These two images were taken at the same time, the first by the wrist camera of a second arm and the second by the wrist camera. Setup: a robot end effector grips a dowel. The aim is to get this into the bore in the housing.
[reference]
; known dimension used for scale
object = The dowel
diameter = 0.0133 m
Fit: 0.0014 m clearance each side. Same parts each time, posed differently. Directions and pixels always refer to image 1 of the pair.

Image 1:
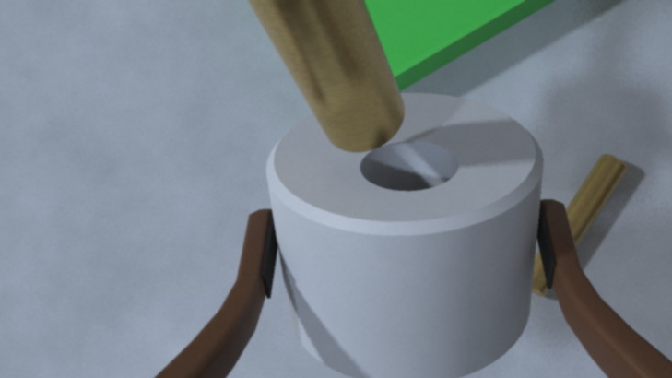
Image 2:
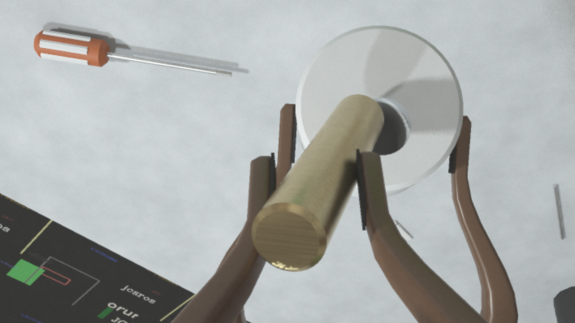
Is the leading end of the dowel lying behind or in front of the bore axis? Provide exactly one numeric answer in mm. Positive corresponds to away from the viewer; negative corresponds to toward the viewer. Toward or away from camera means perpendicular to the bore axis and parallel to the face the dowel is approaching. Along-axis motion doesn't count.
1
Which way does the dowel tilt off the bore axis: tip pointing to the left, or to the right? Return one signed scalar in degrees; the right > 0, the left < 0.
12
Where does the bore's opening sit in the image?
(409, 164)
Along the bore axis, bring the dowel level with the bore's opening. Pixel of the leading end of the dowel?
(368, 165)

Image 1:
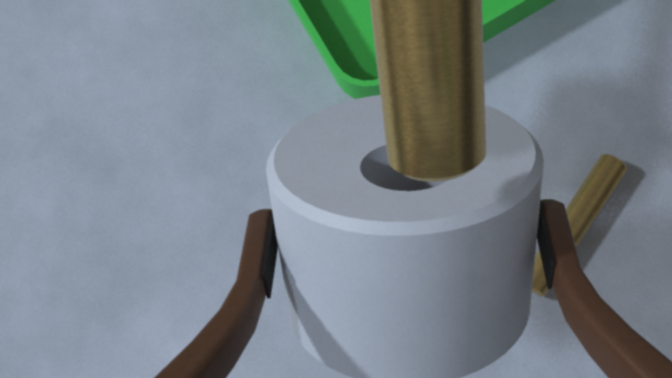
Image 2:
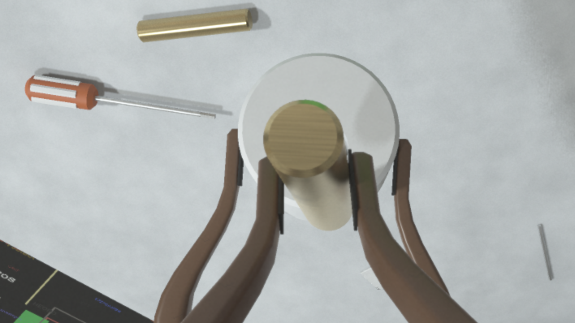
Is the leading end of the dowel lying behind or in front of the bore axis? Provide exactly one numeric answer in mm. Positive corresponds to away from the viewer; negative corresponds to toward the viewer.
-18
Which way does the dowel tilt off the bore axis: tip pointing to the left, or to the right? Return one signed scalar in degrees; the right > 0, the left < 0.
3
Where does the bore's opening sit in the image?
(409, 164)
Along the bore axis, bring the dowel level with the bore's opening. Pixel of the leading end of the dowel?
(437, 228)

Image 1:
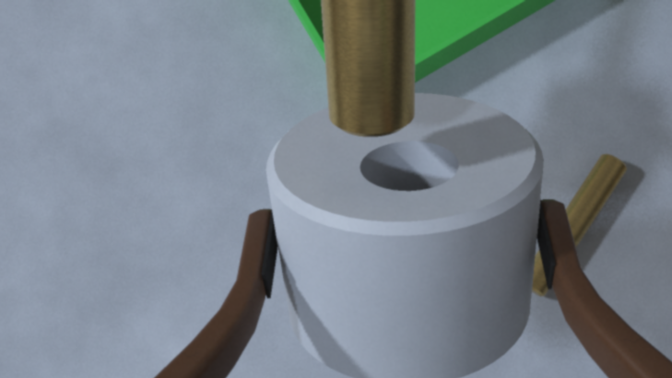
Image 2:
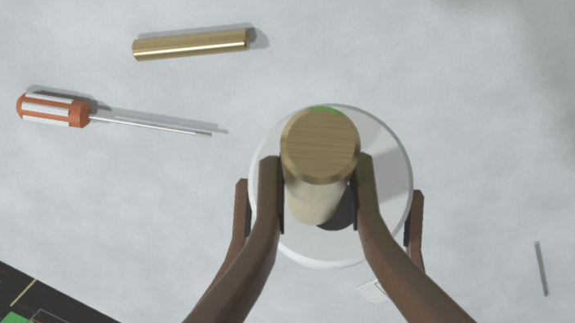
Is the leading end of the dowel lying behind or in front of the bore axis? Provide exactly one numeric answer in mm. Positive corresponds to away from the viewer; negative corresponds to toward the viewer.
-1
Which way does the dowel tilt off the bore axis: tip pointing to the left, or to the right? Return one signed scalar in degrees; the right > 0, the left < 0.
-2
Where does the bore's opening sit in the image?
(409, 164)
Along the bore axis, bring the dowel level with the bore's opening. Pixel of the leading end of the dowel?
(375, 169)

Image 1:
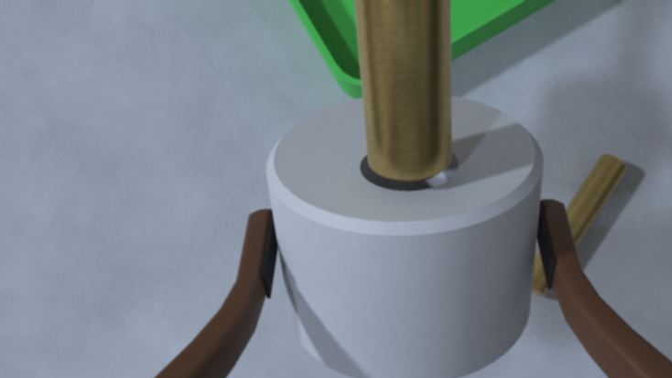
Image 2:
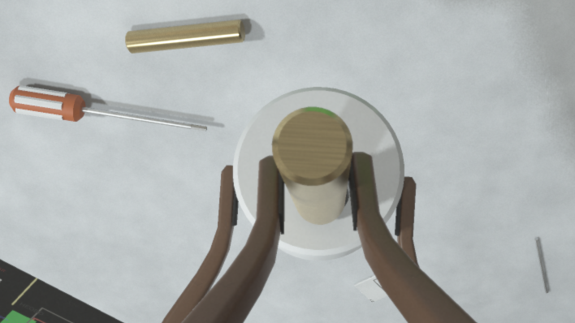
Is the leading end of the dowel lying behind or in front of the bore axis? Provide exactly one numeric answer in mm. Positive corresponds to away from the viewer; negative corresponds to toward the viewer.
-3
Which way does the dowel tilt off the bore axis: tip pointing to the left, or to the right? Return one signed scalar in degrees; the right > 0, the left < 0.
1
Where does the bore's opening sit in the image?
(409, 164)
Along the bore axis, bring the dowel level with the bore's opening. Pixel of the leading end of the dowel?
(410, 175)

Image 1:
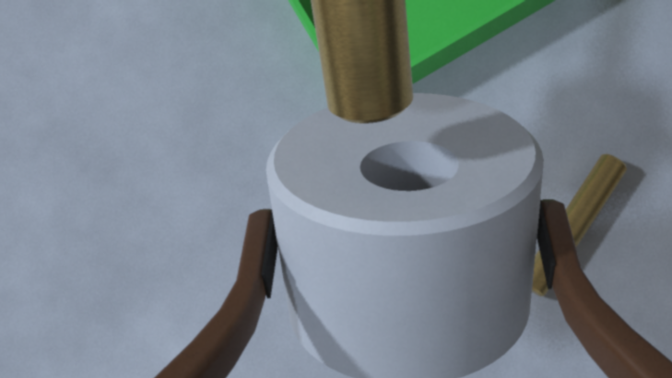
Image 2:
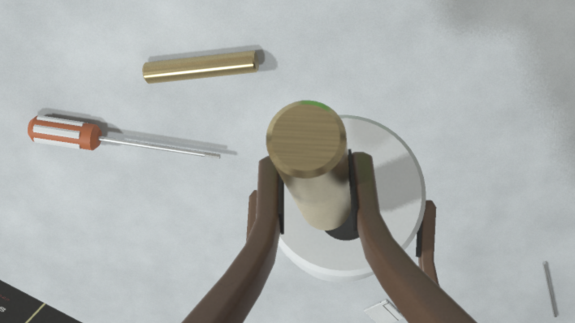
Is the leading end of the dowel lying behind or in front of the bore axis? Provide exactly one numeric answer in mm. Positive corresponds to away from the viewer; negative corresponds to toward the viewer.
0
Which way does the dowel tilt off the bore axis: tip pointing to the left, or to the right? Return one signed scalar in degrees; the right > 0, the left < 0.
3
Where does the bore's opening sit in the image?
(409, 164)
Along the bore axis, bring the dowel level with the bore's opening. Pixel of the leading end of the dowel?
(374, 167)

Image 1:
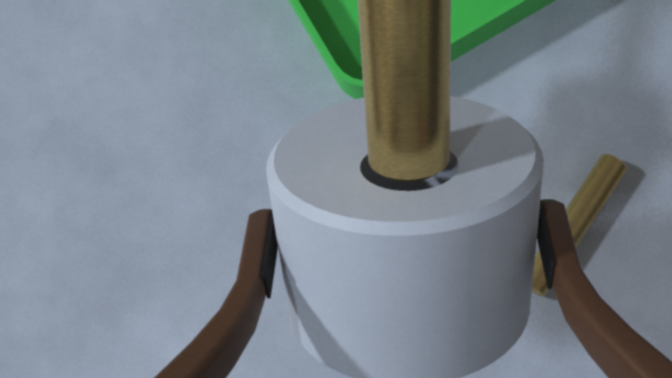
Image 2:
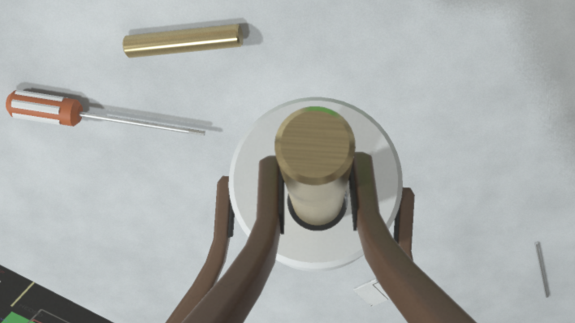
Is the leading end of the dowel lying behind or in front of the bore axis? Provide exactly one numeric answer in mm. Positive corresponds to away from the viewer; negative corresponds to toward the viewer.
0
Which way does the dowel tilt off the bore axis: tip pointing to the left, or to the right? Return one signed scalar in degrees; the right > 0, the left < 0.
0
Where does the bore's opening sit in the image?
(409, 164)
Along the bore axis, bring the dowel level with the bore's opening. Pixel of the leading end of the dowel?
(409, 164)
